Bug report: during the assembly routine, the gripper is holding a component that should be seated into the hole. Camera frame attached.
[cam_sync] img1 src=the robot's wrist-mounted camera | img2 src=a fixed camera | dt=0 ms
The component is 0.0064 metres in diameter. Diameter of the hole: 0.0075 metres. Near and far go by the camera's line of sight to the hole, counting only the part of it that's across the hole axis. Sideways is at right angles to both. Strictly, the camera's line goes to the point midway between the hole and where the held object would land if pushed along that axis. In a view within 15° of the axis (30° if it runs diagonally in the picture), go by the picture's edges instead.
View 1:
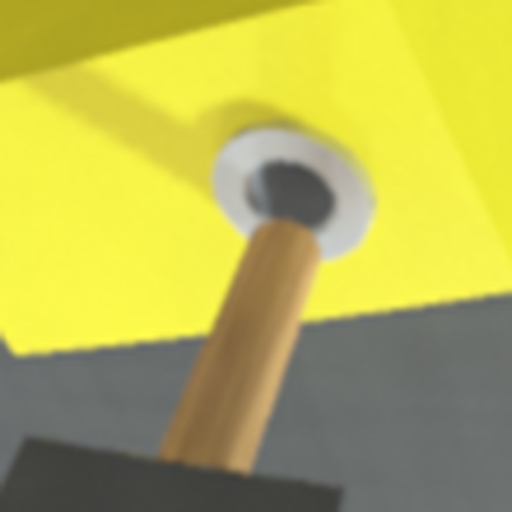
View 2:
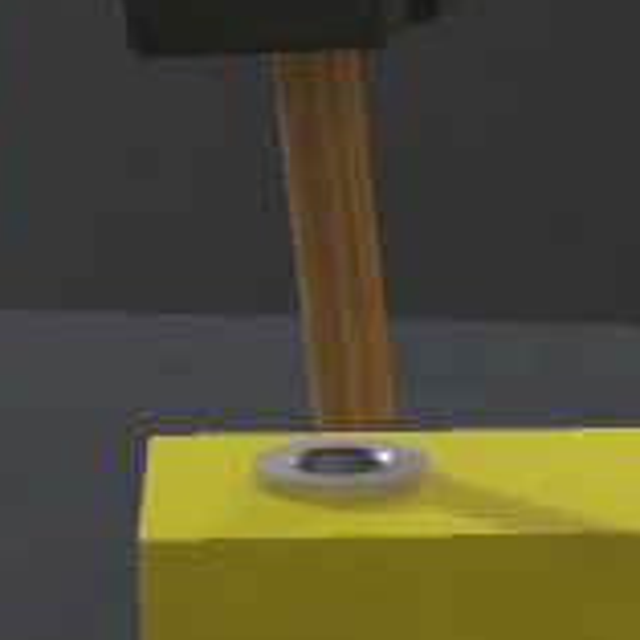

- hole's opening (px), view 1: (290, 198)
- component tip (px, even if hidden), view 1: (286, 246)
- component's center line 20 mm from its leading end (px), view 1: (221, 414)
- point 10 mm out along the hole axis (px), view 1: (250, 276)
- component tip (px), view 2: (355, 422)
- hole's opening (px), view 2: (340, 460)
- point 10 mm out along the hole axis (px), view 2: (339, 336)
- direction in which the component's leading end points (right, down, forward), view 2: [0.10, 0.96, 0.27]
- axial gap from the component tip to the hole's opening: 2.2 mm
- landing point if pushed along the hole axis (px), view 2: (355, 449)
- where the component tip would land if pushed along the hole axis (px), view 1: (294, 229)

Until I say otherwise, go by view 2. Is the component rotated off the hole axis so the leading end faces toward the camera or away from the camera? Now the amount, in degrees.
away, 1°

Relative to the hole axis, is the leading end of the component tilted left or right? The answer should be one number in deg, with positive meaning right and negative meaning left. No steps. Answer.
5

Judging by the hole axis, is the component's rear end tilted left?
yes

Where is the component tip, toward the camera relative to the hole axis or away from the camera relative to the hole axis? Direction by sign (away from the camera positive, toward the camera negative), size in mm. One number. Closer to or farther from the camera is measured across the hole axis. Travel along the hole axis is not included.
3.2

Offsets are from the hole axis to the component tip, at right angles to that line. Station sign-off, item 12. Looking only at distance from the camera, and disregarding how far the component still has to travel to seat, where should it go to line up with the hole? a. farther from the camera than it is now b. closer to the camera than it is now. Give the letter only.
b

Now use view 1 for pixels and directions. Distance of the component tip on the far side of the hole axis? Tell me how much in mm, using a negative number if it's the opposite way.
3.1
